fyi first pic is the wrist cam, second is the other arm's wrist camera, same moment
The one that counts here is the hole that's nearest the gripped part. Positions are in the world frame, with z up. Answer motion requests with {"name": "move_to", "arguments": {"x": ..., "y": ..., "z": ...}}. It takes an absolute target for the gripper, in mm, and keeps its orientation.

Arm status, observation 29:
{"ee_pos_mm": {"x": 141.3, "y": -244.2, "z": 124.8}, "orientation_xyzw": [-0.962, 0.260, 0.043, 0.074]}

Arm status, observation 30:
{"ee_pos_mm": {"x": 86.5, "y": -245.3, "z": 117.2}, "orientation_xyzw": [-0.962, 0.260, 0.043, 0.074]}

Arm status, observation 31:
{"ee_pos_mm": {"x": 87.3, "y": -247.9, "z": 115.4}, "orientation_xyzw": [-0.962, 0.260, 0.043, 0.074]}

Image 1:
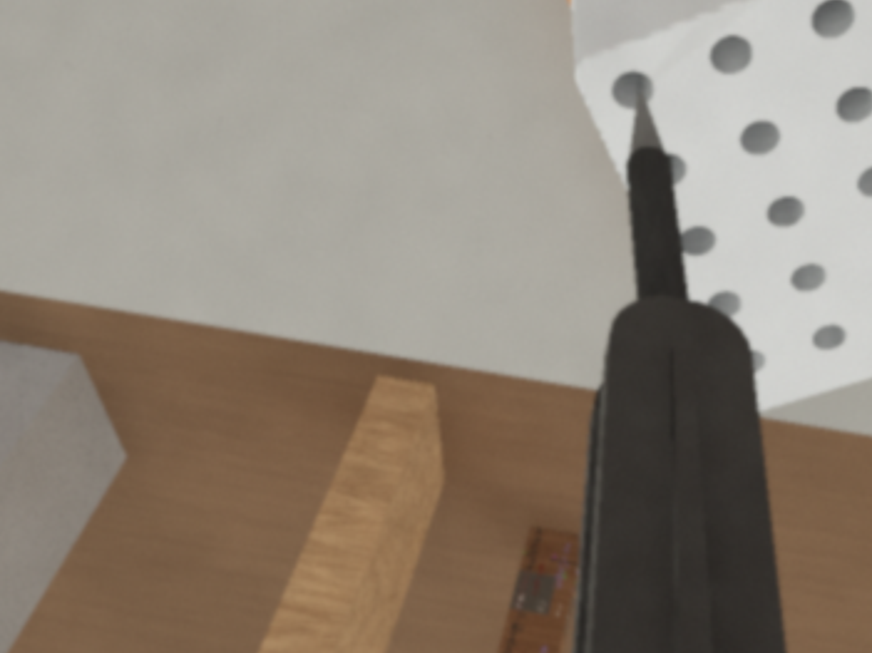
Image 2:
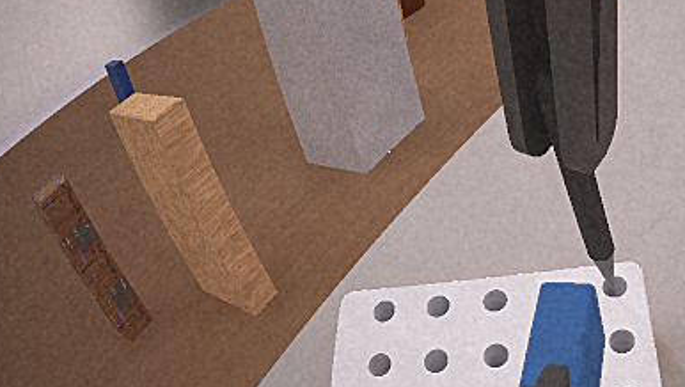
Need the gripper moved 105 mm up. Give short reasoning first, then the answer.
Now at {"x": 87.3, "y": -247.9, "z": 115.4}
Move by {"x": 0.0, "y": 0.0, "z": 105.0}
x: 87.3 + 0.0 = 87.3
y: -247.9 + 0.0 = -247.9
z: 115.4 + 105.0 = 220.4
Answer: {"name": "move_to", "arguments": {"x": 87.3, "y": -247.9, "z": 220.4}}
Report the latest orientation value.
[-0.962, 0.260, 0.043, 0.074]
